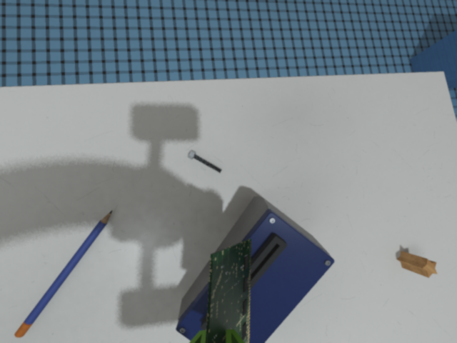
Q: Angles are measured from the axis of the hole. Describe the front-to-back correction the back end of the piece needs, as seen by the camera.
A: Leaning away from the camera
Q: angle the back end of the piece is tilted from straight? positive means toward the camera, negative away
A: +19°
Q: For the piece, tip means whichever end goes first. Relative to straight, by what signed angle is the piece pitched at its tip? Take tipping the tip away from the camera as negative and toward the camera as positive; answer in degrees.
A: -19°
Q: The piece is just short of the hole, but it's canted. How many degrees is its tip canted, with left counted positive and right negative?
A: -22°
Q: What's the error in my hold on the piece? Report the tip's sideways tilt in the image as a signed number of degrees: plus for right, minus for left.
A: 22°
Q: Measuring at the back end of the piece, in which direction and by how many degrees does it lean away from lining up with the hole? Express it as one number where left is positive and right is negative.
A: +22°
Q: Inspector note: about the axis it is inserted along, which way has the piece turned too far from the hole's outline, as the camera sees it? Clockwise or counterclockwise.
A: counterclockwise
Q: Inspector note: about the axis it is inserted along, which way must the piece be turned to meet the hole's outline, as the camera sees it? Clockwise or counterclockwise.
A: clockwise
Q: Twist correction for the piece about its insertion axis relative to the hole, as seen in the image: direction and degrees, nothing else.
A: clockwise 39°
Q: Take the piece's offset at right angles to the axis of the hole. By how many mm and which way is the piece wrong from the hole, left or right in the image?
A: 3.7 mm right
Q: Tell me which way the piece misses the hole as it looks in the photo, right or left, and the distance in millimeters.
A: Right, 3.7 millimeters
